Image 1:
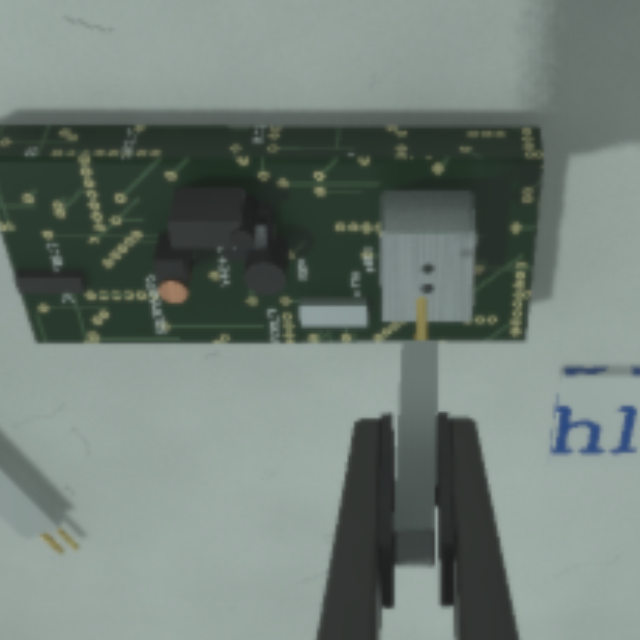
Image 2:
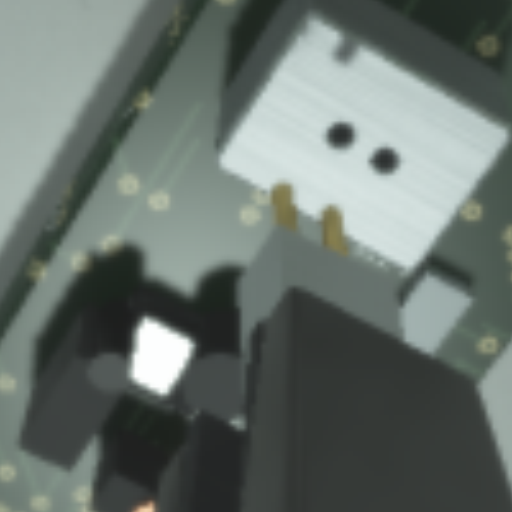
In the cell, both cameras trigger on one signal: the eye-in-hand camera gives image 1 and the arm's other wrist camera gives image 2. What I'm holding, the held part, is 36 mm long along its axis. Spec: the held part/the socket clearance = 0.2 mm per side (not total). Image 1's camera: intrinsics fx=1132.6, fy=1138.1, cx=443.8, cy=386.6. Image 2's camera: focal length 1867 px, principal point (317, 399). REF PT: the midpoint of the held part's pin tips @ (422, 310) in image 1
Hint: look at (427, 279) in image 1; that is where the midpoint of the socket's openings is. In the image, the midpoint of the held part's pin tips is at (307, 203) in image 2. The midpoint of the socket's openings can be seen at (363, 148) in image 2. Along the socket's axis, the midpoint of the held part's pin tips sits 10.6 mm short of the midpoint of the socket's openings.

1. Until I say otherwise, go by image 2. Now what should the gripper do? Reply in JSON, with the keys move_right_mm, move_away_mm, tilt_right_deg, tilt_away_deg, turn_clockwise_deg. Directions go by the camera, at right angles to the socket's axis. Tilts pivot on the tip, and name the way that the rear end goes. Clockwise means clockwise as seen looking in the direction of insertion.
{"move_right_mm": 3.7, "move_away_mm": 1.3, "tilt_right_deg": -4, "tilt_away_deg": -5, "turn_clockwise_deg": 1}
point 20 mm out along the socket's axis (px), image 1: (430, 382)
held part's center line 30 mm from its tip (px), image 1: (415, 505)
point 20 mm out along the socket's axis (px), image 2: (371, 294)
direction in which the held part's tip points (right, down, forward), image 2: [-0.07, -0.60, 0.79]
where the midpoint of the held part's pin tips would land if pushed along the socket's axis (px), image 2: (307, 132)
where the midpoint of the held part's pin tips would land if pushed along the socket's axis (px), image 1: (421, 258)

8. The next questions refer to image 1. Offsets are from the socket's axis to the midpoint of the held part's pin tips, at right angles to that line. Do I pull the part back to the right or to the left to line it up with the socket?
right
